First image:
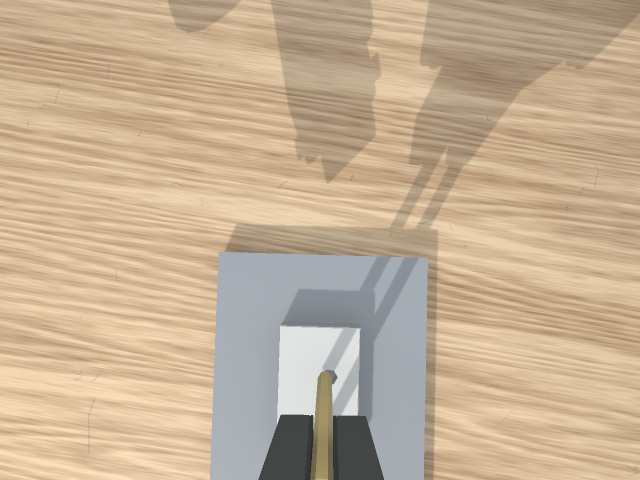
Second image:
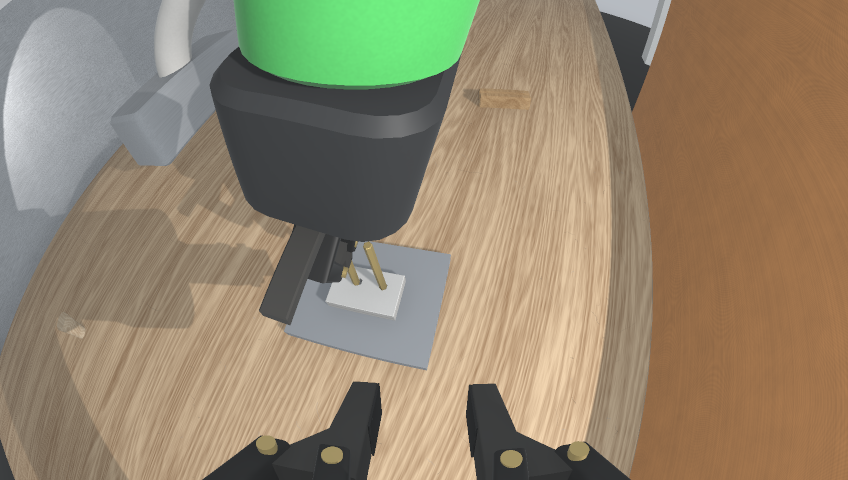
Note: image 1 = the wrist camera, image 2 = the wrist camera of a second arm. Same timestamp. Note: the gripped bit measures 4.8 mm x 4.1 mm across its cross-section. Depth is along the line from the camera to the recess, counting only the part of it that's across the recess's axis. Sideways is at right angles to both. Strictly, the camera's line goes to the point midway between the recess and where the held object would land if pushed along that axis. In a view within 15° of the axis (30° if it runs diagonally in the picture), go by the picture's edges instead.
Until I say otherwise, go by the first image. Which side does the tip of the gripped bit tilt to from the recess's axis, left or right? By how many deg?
0 degrees
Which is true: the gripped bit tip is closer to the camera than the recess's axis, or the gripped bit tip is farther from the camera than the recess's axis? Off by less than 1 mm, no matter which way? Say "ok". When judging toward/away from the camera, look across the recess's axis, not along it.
ok
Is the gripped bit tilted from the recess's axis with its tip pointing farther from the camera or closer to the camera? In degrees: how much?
4 degrees closer
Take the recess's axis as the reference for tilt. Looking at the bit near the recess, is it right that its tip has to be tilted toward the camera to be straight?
No
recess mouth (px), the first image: (329, 377)
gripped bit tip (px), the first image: (324, 377)
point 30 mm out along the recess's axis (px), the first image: (329, 416)
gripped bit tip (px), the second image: (356, 282)
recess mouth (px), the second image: (358, 281)
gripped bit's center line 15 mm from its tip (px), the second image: (351, 271)
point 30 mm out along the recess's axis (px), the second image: (346, 257)
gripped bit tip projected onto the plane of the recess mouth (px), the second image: (356, 283)
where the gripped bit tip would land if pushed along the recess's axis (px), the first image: (324, 375)
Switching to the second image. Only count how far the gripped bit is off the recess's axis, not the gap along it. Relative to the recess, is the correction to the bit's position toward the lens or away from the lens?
Away from the lens
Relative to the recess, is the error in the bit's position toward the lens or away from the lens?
Toward the lens
